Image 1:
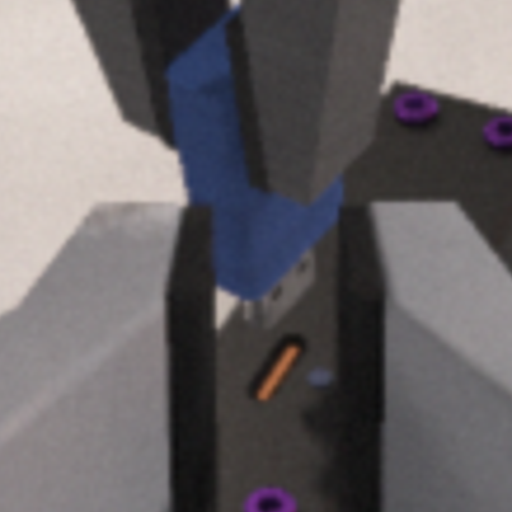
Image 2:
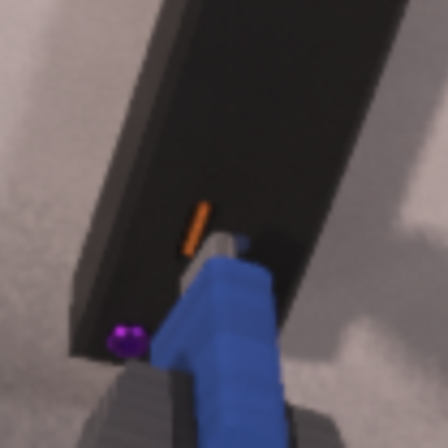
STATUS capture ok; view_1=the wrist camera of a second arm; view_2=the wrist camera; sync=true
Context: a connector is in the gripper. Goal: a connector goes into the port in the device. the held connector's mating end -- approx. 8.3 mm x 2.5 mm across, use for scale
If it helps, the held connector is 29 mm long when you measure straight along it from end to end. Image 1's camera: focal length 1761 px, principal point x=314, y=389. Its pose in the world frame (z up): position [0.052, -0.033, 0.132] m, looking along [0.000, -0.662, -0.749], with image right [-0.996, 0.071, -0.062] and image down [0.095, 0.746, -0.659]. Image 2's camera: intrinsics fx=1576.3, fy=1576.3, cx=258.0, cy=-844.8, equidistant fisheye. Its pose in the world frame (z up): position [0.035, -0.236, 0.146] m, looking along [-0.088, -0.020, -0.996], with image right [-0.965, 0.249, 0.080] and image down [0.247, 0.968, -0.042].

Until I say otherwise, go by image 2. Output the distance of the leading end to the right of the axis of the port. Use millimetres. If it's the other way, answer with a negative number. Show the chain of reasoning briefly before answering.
Leading end at x=206, y=261, port at x=196, y=234
Gap along the axis ≈ 6.9 mm
Pushed straight in, it lands at x=203, y=220
Its miss has a component of 7.5 px right
Scale that way ≈ 10.4 px/mm
Offset = 7.5 / 10.4 = 0.7 mm
Answer: 0.7
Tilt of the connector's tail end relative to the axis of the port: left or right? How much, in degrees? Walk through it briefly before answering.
Leading end at x=206, y=261
20 mm back along its center line: x=216, y=403
If it were straight, that would be at x=219, y=396
The difference has a component of 4.2 px left
At about 12.26 px/mm, that's 4.2 / 12.26 = 0.3 mm
Its tail end leans asin(0.3 / 20) = 1° that way, so its leading end points right
Answer: left, 1°
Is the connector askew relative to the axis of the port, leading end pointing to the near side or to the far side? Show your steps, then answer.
If it were straight, the connector would be seen about 38° from end-on
It's seen about 40° from end-on
Its tail end leans 40 - 38 = 2° to the far side, so its leading end points to the near side
Answer: near side
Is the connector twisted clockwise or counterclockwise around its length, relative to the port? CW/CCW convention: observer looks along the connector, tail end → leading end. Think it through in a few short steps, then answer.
Across its leading end, its midline runs from x=194, y=257 to x=219, y=265
Matched to the port, that would run from x=193, y=259 to x=219, y=263
So it's rolled about 10° clockwise
Answer: clockwise
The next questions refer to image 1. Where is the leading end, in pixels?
x=282, y=299
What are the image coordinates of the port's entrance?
x=277, y=366
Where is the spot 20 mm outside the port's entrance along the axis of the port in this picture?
x=258, y=202
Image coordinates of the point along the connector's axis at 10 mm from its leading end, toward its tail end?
x=270, y=219
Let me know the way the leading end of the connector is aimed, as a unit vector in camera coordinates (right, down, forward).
[0.08, 0.63, 0.77]
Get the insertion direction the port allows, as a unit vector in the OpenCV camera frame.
[0.06, 0.66, 0.75]
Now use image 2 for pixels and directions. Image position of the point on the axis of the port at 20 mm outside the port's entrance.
x=207, y=361
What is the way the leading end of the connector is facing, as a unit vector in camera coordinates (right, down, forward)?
[-0.07, 0.00, 1.00]
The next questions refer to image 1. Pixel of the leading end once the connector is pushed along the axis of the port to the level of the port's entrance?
x=288, y=352
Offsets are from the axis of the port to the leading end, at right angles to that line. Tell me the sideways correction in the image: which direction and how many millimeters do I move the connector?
Left, 1.1 mm
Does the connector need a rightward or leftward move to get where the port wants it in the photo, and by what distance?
Leftward, 1.1 mm
